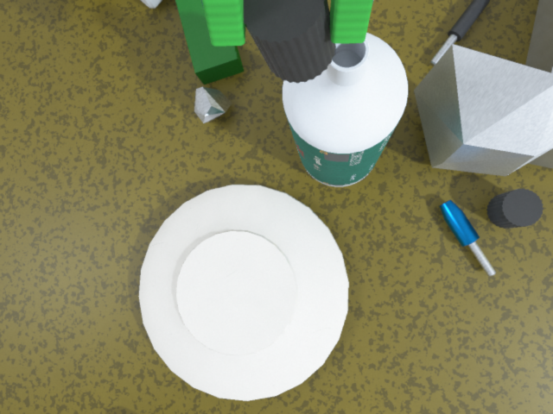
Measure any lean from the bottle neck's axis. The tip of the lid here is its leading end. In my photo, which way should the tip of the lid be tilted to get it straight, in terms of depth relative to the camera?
Away from the camera
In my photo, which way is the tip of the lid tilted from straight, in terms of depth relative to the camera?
Toward the camera
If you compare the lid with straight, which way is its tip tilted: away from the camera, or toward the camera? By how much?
Toward the camera, 3 degrees
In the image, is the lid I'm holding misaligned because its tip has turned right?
Yes
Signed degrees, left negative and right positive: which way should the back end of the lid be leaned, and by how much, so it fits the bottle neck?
+7°
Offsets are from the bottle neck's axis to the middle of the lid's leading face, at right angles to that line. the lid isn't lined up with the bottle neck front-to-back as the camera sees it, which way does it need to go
back, away from the camera
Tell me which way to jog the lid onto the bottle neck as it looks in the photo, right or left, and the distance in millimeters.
Right, 12 millimeters
